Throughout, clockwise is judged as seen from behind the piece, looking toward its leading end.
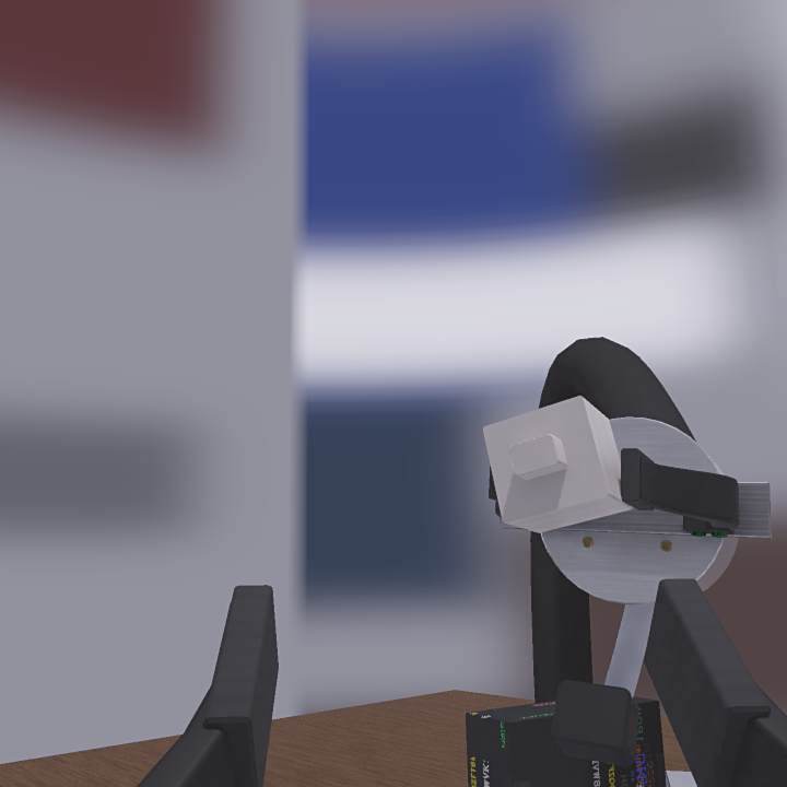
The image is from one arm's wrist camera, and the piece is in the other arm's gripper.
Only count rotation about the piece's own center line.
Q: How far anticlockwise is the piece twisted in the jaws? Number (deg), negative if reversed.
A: -16
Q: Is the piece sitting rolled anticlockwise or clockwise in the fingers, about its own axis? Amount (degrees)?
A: clockwise, 16°
